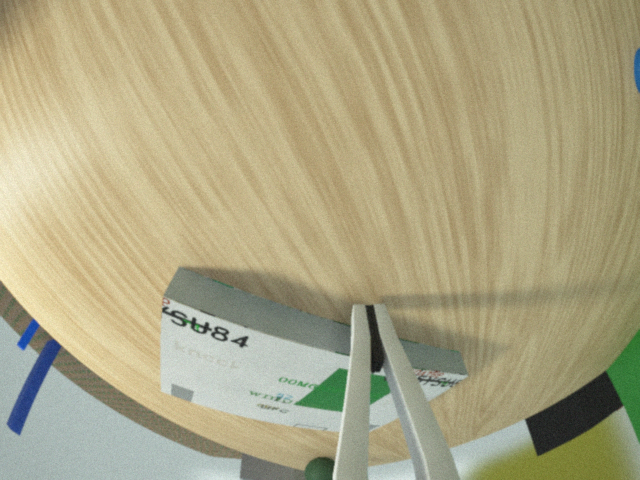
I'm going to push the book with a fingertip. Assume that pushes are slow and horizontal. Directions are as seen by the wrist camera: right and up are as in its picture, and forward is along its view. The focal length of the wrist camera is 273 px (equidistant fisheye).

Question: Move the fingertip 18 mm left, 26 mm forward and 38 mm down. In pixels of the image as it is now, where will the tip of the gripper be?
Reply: [330, 357]

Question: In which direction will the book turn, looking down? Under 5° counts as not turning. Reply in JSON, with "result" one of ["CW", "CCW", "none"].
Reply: {"result": "none"}

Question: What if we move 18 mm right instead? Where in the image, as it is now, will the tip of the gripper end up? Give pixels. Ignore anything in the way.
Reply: [401, 309]

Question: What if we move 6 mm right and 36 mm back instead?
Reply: [396, 333]
